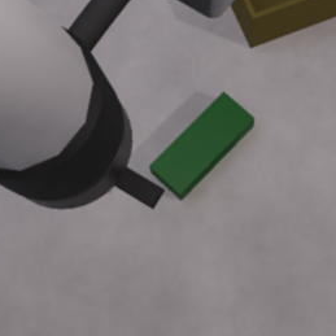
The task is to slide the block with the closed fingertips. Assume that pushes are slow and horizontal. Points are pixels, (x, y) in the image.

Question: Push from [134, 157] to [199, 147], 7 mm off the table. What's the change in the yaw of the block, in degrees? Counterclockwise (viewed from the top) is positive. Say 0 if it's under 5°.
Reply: 13
